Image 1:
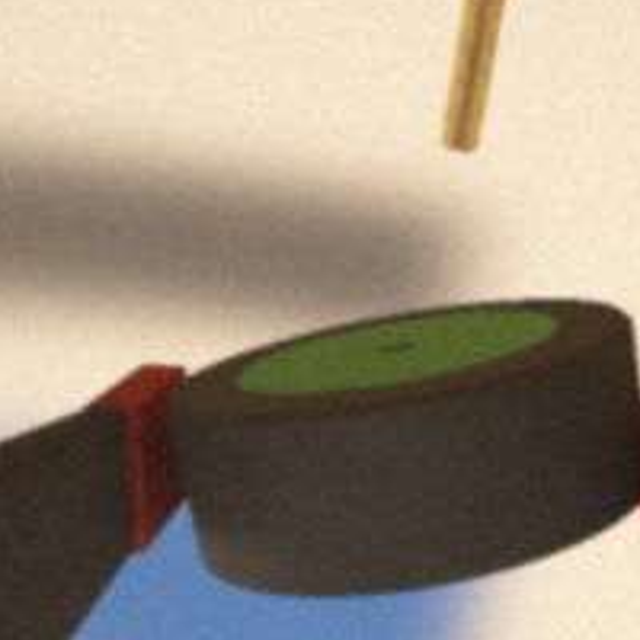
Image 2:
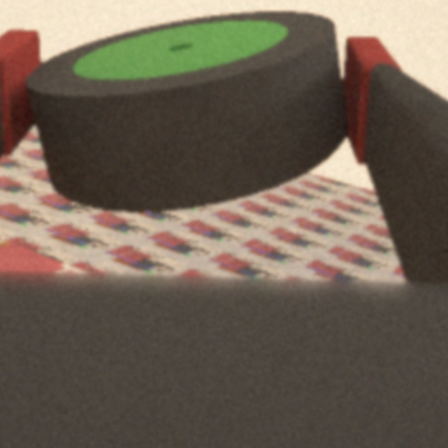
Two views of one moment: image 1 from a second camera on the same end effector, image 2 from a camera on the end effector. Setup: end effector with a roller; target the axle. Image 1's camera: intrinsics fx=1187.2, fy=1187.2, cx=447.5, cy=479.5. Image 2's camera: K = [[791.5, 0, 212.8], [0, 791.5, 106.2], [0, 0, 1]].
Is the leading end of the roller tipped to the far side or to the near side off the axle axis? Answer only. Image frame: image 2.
Far side

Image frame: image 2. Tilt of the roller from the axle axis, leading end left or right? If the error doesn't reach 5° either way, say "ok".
Right

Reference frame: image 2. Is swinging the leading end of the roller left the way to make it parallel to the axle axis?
Yes

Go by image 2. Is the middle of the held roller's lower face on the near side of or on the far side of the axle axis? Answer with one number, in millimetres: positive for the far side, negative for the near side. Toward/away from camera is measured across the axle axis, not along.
3

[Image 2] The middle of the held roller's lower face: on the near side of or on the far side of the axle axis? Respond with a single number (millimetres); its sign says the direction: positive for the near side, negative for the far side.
-3

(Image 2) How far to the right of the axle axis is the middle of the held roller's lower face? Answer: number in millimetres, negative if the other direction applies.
3

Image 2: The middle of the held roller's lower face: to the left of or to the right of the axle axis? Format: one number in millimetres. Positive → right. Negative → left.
3
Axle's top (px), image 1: [458, 148]
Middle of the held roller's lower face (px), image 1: [397, 348]
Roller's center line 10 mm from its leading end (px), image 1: [412, 431]
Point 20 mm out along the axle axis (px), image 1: [425, 330]
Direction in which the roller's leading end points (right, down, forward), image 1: [-0.17, -0.94, -0.29]
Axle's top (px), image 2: [158, 277]
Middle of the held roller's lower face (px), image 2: [198, 149]
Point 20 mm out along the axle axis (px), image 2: [178, 170]
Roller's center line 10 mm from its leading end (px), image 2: [189, 96]
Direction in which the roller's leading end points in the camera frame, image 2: [0.17, 0.94, 0.28]
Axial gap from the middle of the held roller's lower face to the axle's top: 24 mm
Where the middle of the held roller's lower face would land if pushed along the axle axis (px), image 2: [174, 274]
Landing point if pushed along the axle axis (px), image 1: [433, 137]

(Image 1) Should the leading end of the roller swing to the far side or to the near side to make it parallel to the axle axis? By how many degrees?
Near side, 10°

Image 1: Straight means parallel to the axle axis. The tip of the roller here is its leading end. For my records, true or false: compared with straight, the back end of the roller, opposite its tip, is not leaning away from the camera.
True
